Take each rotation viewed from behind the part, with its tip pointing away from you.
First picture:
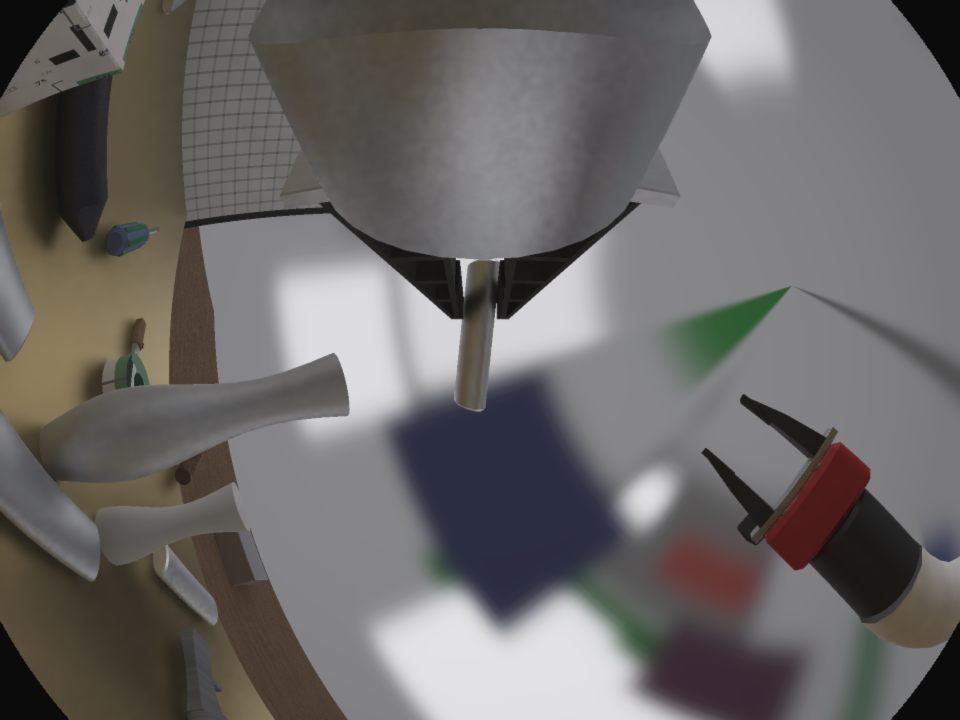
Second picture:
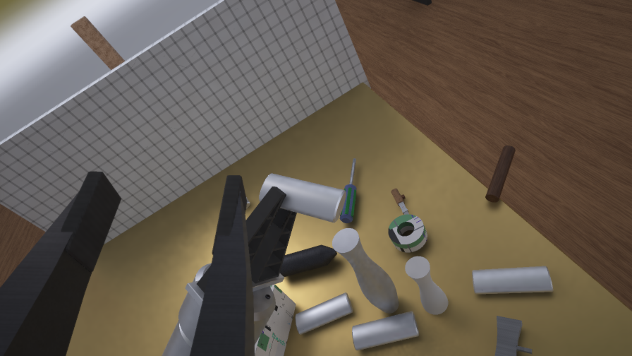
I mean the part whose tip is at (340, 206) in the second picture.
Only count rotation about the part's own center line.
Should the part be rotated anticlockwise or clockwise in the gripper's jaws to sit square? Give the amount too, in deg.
23° clockwise
